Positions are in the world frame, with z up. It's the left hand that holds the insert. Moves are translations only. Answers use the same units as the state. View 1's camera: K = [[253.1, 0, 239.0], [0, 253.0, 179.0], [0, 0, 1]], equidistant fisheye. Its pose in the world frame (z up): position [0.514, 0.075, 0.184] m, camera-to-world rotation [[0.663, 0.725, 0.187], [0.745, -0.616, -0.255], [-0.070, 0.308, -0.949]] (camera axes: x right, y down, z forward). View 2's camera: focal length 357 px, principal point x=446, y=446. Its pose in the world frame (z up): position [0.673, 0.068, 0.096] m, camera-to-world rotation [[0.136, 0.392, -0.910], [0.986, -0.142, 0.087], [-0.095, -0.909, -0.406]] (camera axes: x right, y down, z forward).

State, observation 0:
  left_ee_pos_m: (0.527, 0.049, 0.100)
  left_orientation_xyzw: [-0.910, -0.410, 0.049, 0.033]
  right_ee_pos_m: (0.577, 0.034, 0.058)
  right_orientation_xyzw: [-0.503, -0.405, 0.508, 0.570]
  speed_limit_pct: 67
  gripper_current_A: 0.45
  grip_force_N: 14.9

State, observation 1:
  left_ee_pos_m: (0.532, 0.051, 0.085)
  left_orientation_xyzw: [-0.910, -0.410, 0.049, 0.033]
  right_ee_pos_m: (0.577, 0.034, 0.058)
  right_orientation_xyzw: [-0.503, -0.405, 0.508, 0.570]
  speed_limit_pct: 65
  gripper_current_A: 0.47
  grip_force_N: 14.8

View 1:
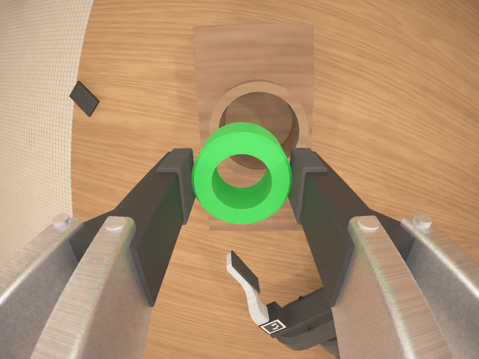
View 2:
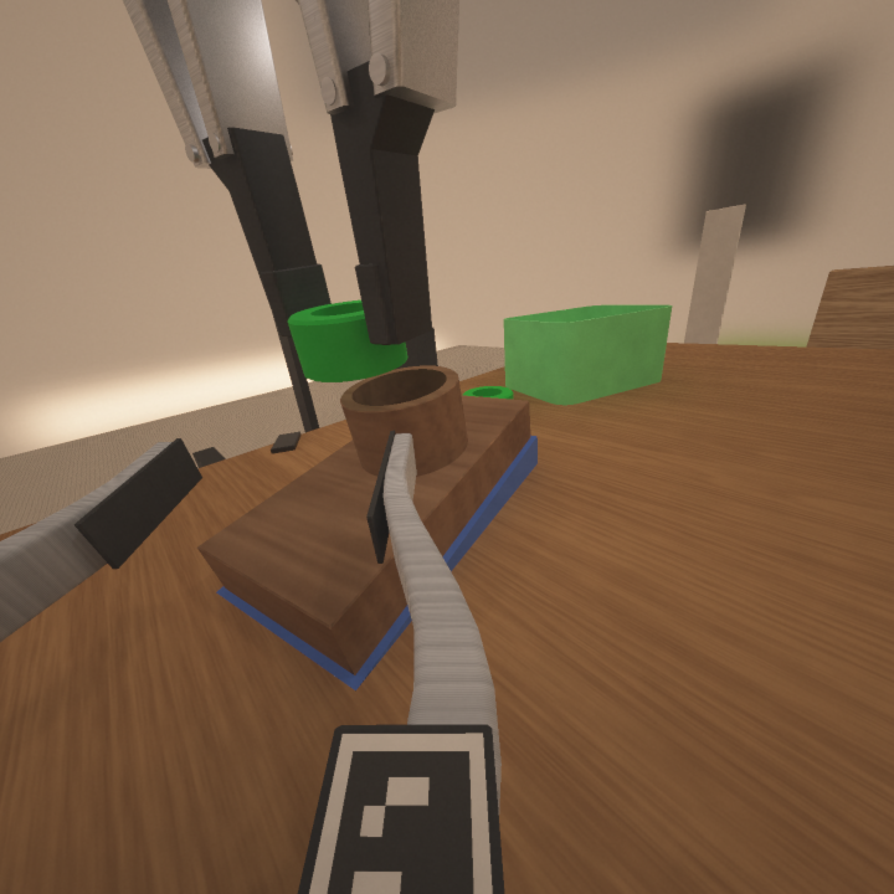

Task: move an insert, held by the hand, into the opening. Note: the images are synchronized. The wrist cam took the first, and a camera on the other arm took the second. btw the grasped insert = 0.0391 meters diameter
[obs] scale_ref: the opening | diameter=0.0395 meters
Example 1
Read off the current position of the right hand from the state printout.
(0.577, 0.034, 0.058)
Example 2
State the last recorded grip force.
14.8 N
